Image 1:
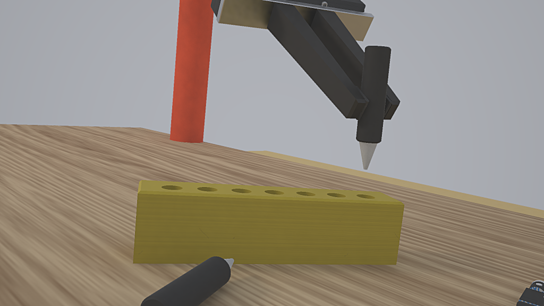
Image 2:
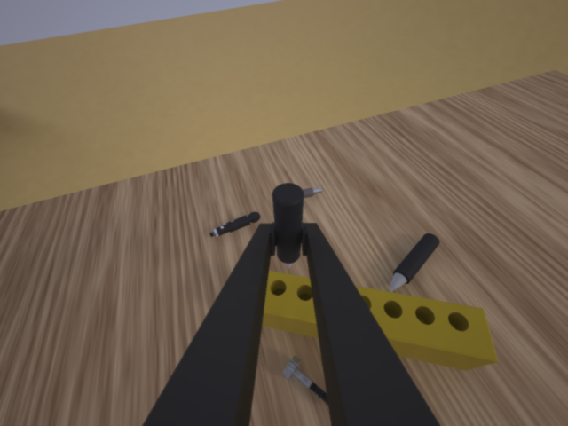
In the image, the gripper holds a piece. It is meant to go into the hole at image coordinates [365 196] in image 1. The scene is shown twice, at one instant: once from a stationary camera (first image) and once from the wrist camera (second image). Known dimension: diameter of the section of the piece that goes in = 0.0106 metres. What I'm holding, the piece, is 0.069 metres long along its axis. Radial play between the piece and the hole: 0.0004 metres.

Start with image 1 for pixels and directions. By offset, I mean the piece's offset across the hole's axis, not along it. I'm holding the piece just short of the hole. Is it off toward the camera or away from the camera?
It's off toward the camera.

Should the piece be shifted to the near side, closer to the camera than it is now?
No

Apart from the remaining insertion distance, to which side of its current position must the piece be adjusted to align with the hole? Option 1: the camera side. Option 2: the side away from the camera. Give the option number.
2

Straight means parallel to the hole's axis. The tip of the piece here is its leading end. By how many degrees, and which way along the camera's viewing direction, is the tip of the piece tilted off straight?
2° away from the camera

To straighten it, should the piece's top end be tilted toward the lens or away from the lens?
Away from the lens, 2 degrees.

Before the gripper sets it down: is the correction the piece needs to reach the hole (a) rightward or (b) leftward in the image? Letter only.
a

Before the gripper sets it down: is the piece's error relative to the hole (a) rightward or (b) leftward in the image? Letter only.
b
